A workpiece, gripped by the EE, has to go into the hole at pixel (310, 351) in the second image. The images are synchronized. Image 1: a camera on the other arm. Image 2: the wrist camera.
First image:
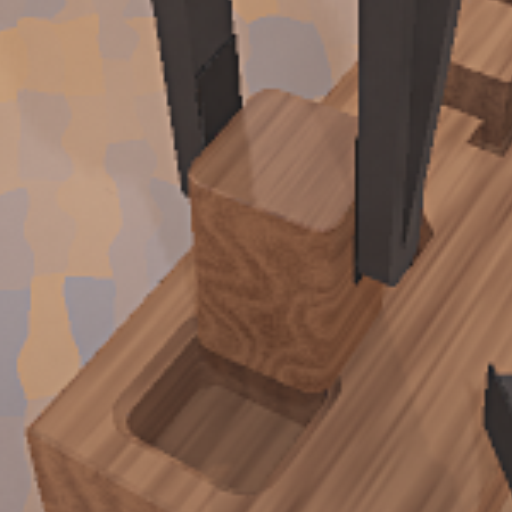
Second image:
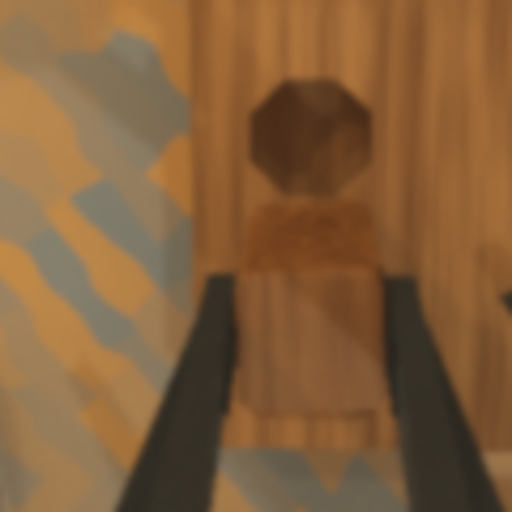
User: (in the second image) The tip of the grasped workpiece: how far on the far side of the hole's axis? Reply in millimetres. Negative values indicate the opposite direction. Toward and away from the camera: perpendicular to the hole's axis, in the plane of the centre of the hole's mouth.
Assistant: -18
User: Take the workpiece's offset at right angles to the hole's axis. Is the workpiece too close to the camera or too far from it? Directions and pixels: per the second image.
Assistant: Too close
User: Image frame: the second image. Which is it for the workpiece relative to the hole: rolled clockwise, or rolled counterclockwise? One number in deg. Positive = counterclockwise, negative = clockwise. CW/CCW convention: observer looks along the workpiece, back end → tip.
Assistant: 2
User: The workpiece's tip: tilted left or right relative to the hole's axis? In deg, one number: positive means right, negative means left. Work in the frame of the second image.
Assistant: 0
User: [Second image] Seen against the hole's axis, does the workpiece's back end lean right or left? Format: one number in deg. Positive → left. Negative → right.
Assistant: 0
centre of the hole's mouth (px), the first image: (227, 399)
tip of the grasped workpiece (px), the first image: (291, 321)
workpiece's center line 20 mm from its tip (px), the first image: (293, 231)
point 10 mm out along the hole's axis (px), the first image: (226, 357)
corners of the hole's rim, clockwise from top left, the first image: (204, 315), (337, 378), (252, 492), (115, 419)
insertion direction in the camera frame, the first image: [0.05, 0.76, 0.65]
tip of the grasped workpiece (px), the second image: (312, 262)
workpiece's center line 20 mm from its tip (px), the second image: (311, 304)
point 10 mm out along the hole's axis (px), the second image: (309, 375)
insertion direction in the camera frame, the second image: [0.02, -0.15, 0.99]
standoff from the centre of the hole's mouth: 0 mm
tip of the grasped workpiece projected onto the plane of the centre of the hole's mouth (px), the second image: (312, 261)
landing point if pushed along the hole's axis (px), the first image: (291, 321)
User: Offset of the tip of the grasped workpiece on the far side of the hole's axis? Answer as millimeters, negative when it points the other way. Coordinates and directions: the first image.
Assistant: 15
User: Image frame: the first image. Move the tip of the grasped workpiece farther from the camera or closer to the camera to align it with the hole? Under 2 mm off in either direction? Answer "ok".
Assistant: closer
